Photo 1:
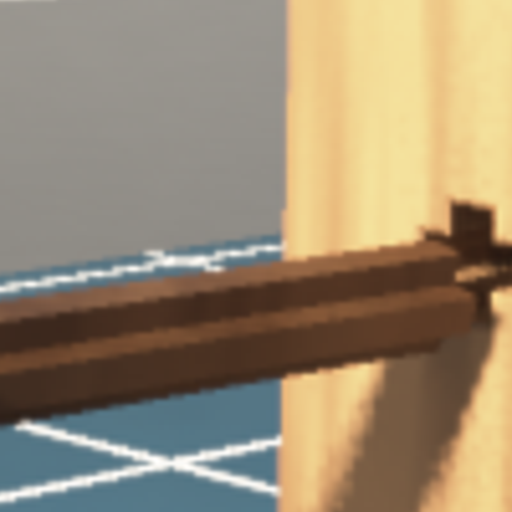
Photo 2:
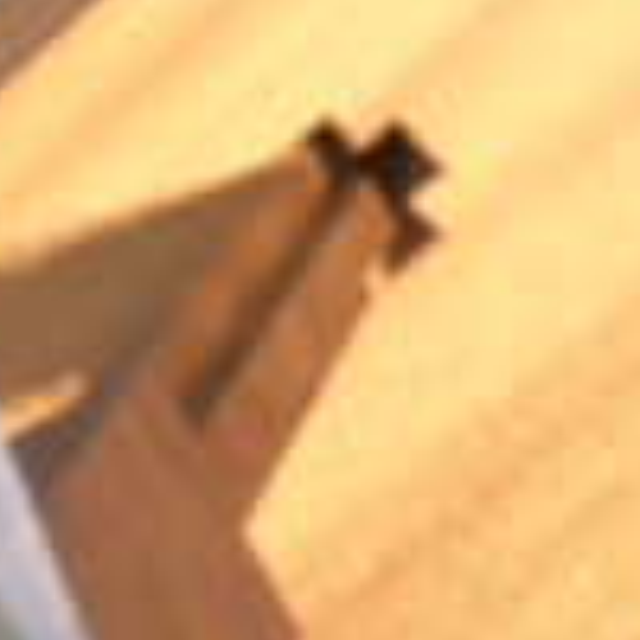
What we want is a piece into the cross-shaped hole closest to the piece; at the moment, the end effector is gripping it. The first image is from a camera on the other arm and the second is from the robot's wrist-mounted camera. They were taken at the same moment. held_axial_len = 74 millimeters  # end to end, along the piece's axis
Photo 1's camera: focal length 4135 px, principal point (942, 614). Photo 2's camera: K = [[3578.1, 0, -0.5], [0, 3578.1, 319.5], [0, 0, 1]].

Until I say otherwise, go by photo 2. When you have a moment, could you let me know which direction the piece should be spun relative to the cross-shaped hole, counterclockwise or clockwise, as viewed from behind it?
Counterclockwise
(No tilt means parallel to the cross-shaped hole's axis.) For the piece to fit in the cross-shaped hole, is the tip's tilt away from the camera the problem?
Yes
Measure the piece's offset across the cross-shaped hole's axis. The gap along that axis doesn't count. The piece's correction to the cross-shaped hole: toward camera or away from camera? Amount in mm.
Toward camera, 1 mm.
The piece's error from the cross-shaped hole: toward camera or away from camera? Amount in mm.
Away from camera, 1 mm.
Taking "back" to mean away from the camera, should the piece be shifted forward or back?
forward
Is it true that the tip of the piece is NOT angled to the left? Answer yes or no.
yes
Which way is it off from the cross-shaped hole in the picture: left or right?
Left
